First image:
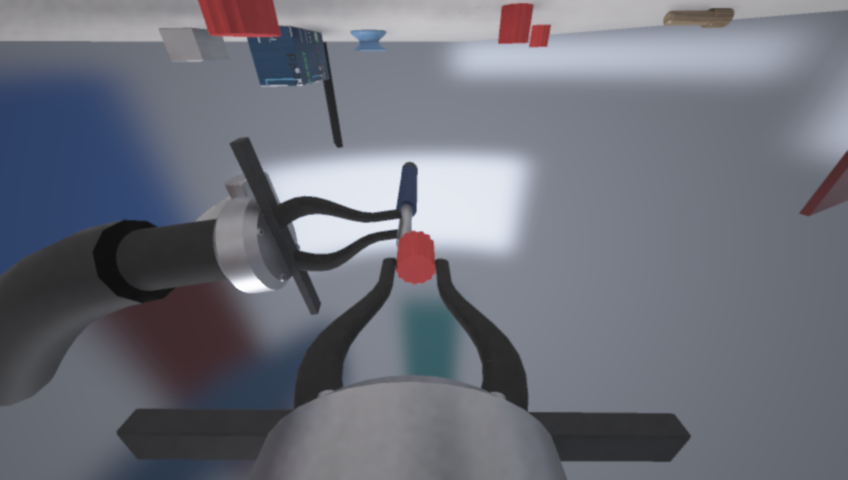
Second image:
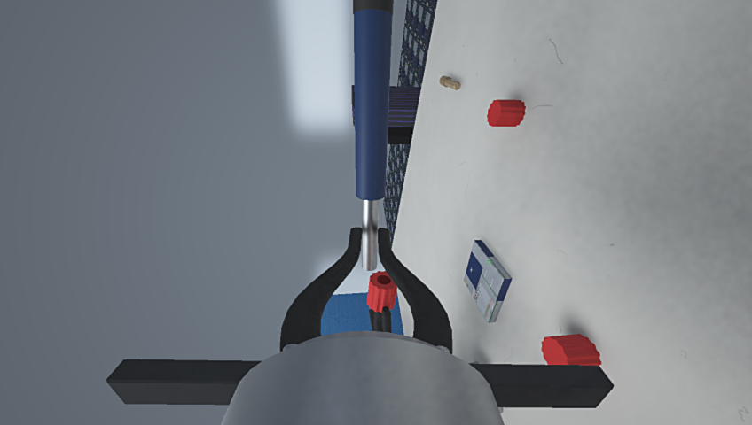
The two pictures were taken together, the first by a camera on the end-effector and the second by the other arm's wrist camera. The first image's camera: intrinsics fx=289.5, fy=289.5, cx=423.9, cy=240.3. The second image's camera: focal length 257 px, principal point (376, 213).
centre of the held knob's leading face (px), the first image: (416, 245)
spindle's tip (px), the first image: (403, 243)
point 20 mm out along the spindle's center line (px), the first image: (401, 264)
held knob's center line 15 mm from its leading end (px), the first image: (415, 264)
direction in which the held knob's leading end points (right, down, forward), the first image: [-0.02, -0.60, 0.80]
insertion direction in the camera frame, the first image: [-0.01, -0.54, 0.84]
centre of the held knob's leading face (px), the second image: (383, 279)
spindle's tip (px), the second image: (369, 266)
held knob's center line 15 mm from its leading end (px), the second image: (381, 297)
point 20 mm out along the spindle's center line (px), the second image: (369, 293)
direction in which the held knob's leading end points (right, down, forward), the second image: [0.10, -0.91, -0.41]
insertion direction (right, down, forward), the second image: [0.02, -0.91, -0.42]
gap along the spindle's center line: 16.8 mm
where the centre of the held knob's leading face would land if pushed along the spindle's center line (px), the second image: (384, 258)
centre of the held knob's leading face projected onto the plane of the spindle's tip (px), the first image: (416, 228)
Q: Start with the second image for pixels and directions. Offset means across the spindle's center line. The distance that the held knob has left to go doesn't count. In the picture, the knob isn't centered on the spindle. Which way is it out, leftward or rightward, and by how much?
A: Rightward, 9.0 mm
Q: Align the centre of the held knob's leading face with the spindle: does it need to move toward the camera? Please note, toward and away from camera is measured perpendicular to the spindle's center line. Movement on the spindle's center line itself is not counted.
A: yes
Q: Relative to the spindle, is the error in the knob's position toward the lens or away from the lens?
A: Away from the lens
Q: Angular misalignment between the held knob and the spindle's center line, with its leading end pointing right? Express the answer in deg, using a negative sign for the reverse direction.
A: +4
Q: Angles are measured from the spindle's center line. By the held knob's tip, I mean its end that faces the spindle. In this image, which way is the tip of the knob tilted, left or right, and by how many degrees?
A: Right, 4 degrees
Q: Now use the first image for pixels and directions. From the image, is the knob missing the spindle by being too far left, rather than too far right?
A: No
